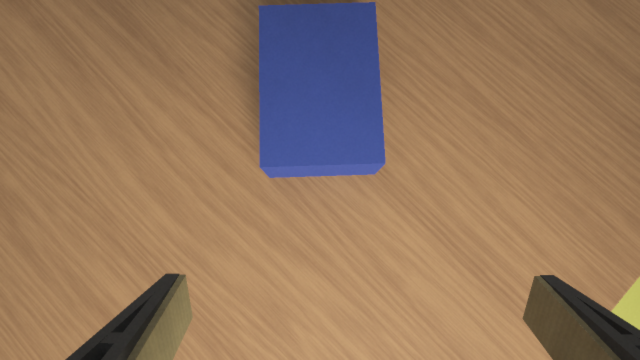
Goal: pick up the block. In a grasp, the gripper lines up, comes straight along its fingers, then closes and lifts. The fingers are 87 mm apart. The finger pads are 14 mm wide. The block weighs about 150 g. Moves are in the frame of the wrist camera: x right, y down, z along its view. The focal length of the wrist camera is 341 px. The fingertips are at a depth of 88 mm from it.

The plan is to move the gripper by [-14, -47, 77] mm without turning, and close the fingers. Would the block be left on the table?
No.
